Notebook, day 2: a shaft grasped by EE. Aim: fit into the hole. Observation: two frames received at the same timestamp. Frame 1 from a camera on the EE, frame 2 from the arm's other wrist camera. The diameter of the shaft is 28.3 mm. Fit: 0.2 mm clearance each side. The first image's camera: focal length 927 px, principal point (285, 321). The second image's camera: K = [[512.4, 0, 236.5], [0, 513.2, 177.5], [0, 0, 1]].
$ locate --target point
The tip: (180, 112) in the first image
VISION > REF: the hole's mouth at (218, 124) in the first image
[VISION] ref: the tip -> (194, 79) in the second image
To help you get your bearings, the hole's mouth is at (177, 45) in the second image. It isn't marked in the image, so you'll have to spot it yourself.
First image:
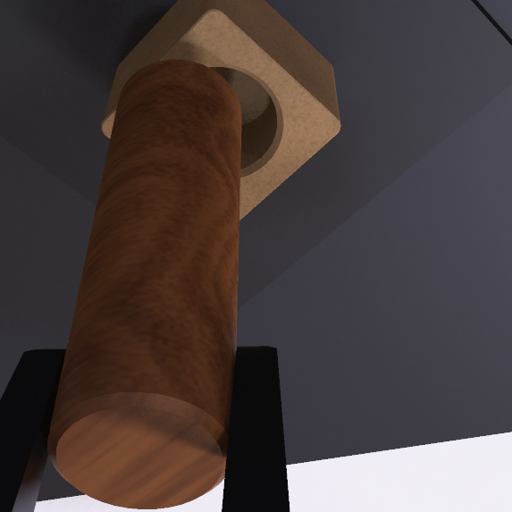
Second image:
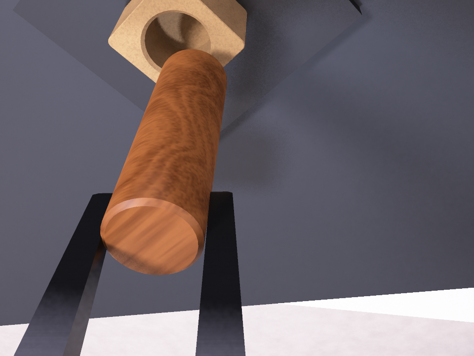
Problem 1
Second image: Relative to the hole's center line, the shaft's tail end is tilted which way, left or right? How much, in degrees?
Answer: 1.4° left
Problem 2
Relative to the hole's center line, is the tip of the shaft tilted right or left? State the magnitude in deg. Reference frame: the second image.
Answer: 1.4° right
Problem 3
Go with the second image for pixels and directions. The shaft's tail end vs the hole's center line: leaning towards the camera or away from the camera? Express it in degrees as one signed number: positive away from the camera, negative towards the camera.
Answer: -4.2
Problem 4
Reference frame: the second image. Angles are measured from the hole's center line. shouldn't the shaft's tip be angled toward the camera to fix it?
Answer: yes
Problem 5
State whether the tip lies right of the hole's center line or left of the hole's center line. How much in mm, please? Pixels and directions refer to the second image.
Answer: 10 mm right
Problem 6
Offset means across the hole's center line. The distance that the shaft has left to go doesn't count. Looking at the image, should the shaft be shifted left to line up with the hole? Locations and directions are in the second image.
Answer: Yes
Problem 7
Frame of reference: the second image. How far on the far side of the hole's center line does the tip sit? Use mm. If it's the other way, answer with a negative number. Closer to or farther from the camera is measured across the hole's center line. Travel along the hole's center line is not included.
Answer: 7
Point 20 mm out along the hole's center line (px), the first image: (215, 166)
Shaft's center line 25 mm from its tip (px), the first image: (172, 175)
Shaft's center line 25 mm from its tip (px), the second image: (186, 107)
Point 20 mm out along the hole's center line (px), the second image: (170, 68)
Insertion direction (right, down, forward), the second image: [0.04, -0.65, 0.76]
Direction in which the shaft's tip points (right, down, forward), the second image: [0.05, -0.59, 0.80]
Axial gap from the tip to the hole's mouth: 12 mm
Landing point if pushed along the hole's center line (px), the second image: (197, 65)
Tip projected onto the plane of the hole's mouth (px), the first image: (183, 89)
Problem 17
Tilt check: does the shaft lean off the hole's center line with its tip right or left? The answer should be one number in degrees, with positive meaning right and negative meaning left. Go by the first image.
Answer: -0.9
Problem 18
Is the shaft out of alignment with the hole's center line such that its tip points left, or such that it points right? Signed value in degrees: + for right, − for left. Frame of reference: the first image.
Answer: -0.9
